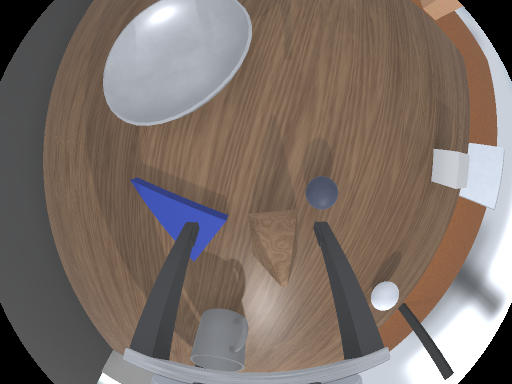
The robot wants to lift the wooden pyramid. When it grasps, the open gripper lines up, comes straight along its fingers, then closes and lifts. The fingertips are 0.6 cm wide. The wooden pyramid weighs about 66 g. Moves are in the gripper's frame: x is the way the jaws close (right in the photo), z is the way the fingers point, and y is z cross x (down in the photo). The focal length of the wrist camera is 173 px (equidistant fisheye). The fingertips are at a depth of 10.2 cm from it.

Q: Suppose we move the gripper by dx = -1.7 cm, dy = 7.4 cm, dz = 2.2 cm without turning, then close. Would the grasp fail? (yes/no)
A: yes
